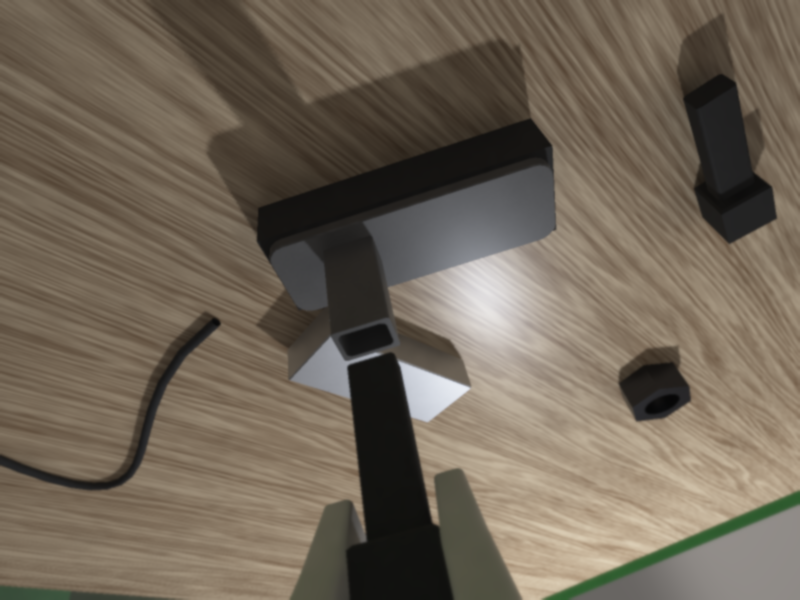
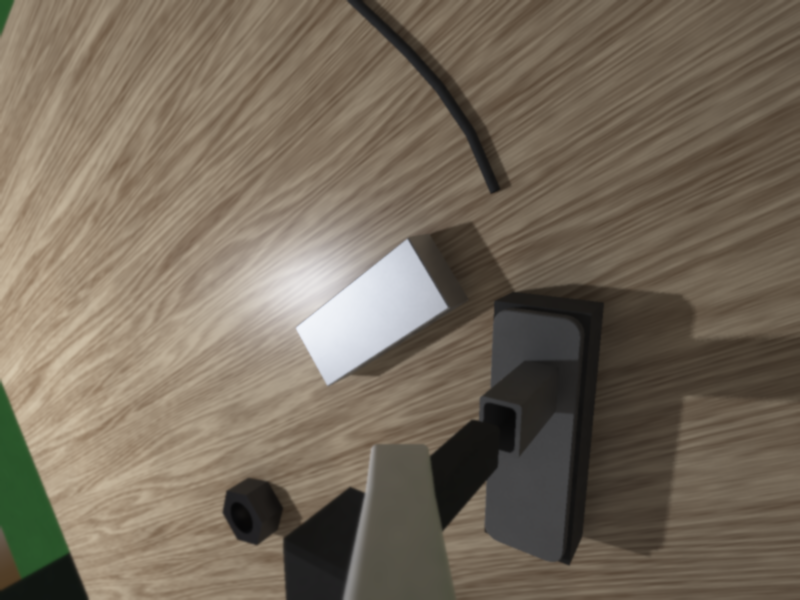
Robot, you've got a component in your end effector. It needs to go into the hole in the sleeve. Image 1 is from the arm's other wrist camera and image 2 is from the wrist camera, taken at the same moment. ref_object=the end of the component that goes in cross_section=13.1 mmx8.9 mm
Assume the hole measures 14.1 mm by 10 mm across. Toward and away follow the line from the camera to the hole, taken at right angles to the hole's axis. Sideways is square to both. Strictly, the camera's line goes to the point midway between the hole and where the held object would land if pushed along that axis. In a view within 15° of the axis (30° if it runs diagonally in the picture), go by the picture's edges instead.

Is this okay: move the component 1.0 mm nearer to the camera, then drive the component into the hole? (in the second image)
Yes. It's already straight, so go ahead.

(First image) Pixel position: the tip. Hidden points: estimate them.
[374, 367]

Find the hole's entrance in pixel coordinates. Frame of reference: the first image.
[366, 340]

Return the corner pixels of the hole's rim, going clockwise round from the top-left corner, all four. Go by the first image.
[336, 336], [385, 321], [395, 343], [348, 357]

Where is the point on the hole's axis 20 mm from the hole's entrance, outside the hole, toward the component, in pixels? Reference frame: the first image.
[375, 400]

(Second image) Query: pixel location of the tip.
[484, 443]

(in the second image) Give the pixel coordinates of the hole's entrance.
[499, 427]

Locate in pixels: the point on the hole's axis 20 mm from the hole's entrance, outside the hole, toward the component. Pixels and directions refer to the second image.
[469, 458]

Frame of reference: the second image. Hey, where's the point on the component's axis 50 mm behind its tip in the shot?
[378, 550]

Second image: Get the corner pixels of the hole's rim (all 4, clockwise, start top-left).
[483, 400], [516, 409], [514, 454], [482, 444]

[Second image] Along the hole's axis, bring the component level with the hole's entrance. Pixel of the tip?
[497, 429]

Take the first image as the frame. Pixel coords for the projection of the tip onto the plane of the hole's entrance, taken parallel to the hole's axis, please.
[369, 340]
